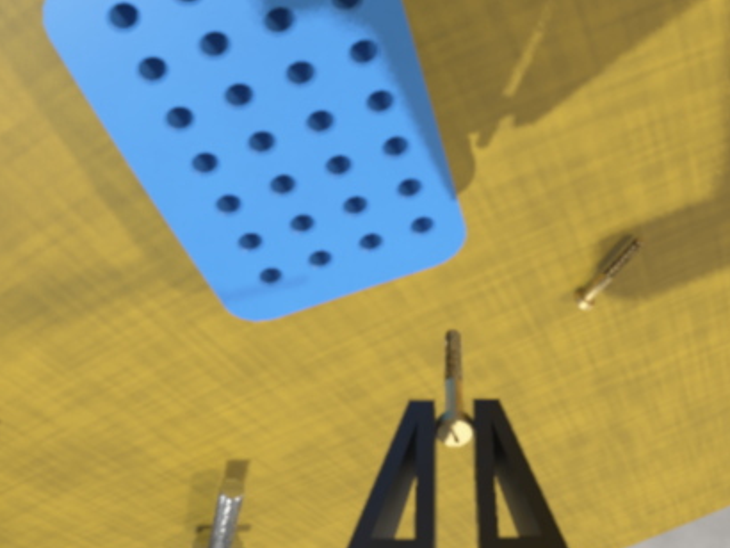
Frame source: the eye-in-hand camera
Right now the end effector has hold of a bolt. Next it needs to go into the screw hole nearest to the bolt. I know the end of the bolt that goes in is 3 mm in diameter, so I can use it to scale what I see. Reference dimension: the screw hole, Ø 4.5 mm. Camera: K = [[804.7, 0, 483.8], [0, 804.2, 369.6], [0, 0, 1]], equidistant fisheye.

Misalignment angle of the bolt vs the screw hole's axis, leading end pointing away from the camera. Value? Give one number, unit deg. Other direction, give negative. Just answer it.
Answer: 19
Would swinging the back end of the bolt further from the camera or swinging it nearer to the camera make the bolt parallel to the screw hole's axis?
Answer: Further
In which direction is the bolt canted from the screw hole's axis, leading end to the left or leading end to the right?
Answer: Right
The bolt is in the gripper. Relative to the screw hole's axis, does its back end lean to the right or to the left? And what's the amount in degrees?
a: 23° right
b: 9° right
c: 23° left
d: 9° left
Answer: d
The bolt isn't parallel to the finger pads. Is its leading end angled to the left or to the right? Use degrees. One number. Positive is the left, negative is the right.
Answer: 0
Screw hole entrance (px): (422, 226)
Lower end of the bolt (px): (453, 335)
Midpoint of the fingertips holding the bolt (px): (454, 420)
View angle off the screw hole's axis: 46°
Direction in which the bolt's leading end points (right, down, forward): [-0.04, -0.62, 0.79]
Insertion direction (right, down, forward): [-0.25, -0.80, 0.55]
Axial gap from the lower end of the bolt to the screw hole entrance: 27.9 mm
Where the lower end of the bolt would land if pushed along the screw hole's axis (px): (420, 225)
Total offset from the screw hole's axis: 0.7 mm
